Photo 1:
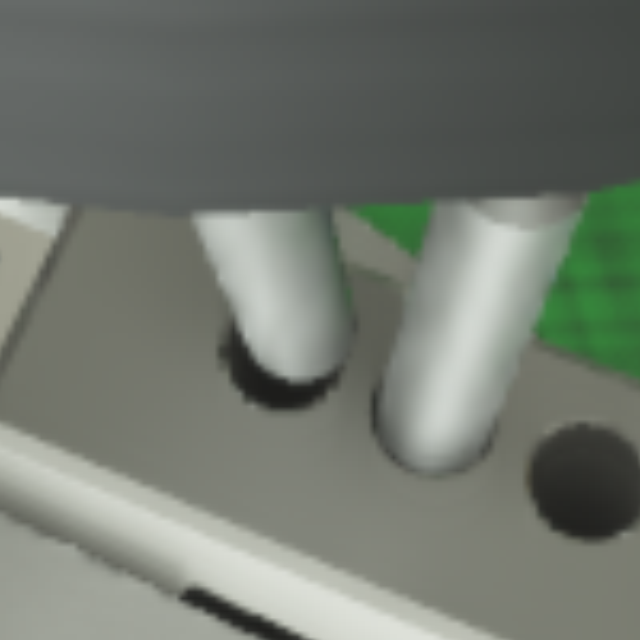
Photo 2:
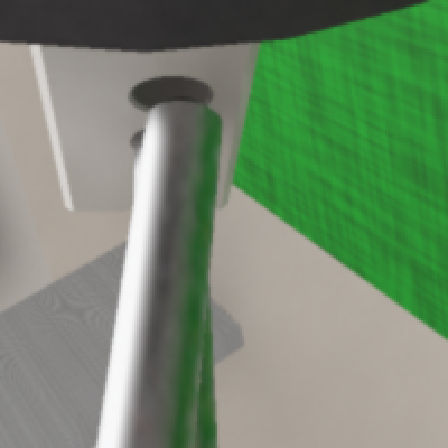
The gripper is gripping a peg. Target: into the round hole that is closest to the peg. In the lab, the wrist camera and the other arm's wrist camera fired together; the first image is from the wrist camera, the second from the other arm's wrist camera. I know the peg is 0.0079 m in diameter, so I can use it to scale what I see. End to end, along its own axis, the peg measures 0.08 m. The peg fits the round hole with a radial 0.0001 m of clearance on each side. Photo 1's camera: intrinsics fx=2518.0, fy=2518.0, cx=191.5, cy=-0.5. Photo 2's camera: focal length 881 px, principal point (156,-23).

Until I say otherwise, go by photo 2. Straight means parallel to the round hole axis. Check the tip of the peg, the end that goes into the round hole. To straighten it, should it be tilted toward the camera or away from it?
Toward the camera
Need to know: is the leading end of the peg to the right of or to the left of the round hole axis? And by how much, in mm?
right, 2 mm
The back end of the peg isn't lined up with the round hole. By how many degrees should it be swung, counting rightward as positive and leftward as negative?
+8°
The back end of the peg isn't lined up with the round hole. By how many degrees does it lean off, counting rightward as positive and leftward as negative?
-8°
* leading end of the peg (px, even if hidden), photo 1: (302,329)
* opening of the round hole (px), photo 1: (283,351)
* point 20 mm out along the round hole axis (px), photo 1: (298,249)
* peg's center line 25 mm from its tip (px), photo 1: (269,232)
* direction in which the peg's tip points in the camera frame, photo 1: [0.12, 0.36, 0.93]
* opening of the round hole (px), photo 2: (170,96)
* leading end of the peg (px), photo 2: (186,110)
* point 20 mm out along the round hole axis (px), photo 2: (176,290)
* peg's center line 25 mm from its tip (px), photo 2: (156,355)
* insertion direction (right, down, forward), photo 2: [-0.02, -0.82, 0.57]
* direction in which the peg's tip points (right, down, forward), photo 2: [0.13, -0.76, 0.64]
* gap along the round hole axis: 1 mm
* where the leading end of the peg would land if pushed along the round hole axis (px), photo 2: (186,99)
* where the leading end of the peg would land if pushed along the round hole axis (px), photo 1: (301,335)
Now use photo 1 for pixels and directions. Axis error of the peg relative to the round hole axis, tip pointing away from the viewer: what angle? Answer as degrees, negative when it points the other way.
7
